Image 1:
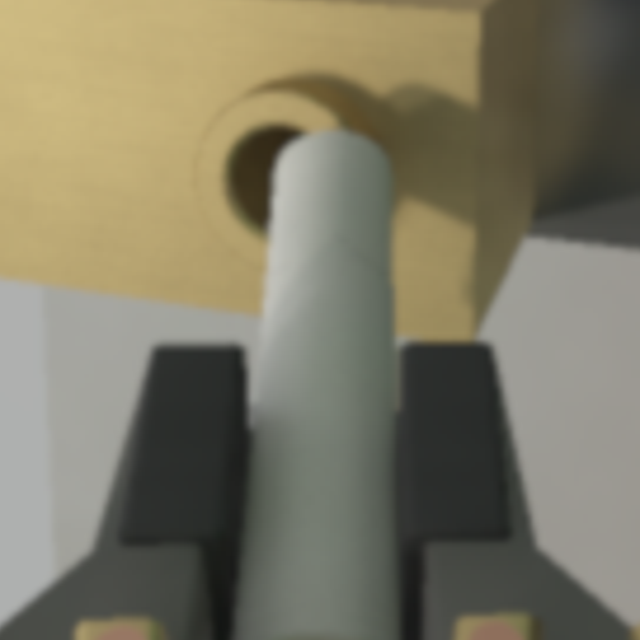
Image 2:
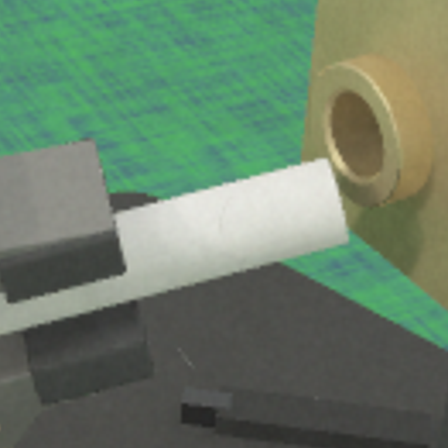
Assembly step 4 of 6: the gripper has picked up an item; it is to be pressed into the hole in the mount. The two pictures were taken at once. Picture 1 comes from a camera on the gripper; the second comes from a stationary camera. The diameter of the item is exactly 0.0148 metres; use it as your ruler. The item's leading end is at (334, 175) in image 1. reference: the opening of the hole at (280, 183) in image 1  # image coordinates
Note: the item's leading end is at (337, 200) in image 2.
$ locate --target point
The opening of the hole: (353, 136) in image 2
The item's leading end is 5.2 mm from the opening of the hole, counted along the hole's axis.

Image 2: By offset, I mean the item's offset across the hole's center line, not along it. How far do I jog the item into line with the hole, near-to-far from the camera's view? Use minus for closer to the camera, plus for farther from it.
-3 mm

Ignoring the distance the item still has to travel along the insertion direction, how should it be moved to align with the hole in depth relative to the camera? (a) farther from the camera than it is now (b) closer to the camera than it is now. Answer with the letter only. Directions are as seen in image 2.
b

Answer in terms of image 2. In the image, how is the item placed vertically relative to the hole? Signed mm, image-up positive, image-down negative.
-9 mm

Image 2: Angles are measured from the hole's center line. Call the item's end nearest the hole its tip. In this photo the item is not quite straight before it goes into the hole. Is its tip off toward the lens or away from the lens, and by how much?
Toward the lens, 28.9°

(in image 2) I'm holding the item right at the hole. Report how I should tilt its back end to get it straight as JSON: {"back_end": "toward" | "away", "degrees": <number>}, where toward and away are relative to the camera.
{"back_end": "toward", "degrees": 28.9}

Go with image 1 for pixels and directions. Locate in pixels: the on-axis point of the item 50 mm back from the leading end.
(320, 547)

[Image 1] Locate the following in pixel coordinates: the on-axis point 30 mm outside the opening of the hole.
(186, 270)

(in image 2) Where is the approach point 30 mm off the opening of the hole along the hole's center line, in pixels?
(207, 182)

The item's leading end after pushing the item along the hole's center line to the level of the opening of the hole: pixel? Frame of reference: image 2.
(361, 192)

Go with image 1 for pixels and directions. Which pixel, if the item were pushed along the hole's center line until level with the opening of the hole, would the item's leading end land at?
(346, 163)
